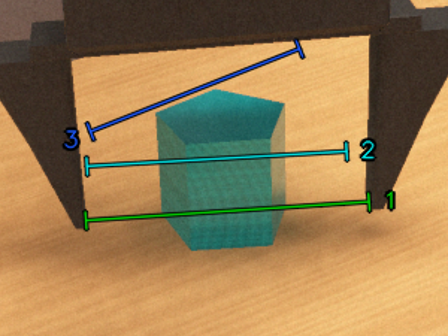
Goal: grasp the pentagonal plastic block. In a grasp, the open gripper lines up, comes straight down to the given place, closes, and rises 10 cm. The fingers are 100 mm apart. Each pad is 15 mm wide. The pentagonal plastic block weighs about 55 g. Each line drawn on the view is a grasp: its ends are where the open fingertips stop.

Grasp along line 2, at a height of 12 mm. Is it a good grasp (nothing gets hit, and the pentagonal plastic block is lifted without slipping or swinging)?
No
